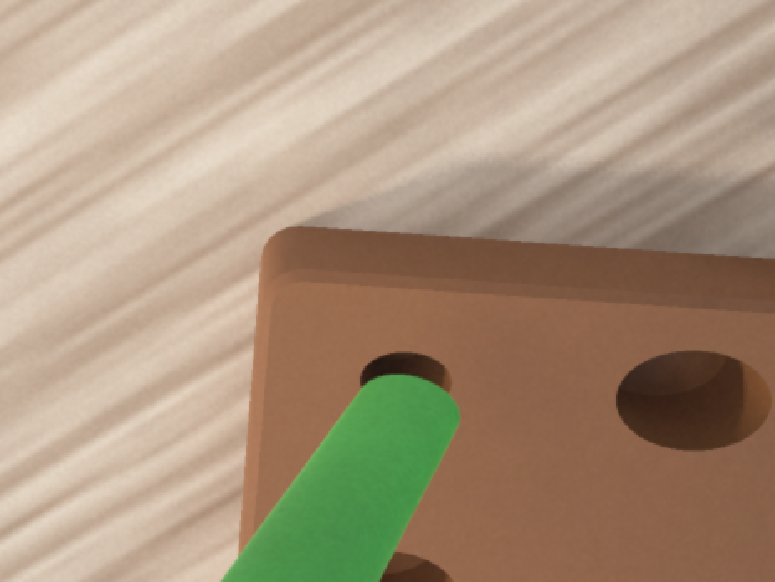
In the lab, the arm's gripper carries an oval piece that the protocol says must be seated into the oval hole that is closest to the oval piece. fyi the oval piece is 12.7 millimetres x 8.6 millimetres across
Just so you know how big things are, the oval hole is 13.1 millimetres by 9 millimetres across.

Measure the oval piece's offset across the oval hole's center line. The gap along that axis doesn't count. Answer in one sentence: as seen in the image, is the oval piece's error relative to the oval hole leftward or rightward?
Its error is leftward.
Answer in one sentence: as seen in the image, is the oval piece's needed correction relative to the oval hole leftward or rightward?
Its needed correction is rightward.
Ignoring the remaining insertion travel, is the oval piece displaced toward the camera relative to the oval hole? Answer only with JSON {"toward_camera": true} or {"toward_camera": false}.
{"toward_camera": true}
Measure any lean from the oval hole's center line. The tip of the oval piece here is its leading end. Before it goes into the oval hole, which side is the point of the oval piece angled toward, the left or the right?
It's angled toward the right.
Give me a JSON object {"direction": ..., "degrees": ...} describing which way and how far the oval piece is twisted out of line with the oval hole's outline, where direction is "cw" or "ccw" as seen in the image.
{"direction": "ccw", "degrees": 2.2}
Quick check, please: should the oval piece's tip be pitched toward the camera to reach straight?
Yes
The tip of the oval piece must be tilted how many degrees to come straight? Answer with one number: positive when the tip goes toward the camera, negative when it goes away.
+8.1°
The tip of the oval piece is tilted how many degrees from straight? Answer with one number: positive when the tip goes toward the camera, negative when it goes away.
-8.1°
